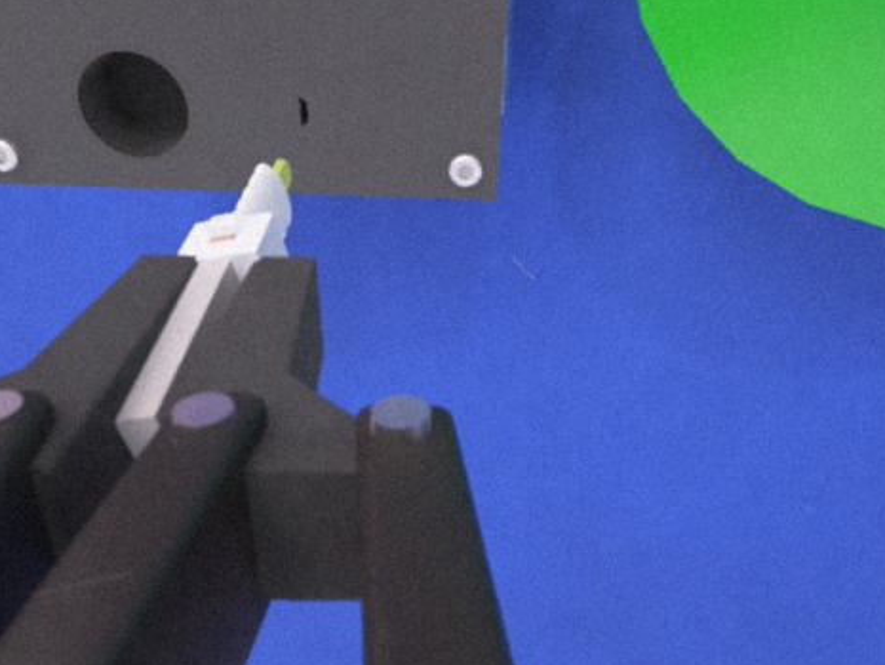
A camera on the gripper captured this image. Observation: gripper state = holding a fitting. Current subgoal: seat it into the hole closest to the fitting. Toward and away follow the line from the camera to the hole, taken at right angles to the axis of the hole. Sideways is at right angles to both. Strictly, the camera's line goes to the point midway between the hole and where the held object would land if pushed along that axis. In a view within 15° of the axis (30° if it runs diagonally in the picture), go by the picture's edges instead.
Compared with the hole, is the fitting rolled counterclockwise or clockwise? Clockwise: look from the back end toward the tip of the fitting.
Counterclockwise

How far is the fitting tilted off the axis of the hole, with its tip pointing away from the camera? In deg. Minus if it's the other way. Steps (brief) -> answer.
If it were straight, the fitting would be seen about 24° from end-on
It's seen about 28° from end-on
Its back end leans 28 - 24 = 4° away from the camera, so its tip points toward the camera
Answer: -4

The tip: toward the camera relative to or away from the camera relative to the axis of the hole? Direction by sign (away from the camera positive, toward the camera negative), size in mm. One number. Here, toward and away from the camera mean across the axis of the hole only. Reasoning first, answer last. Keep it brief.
Tip at (287, 165), hole at (303, 111)
Gap along the axis ≈ 11.6 mm
Pushed straight in, it lands at (301, 139)
Its miss has a component of 24.9 px away from the camera
Scale that way ≈ 5.72 px/mm
Offset = 24.9 / 5.72 = 4.4 mm
Answer: 4.4
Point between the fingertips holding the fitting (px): (235, 306)
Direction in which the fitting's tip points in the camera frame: [0.01, -0.57, 0.82]
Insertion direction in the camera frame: [0.00, -0.51, 0.86]
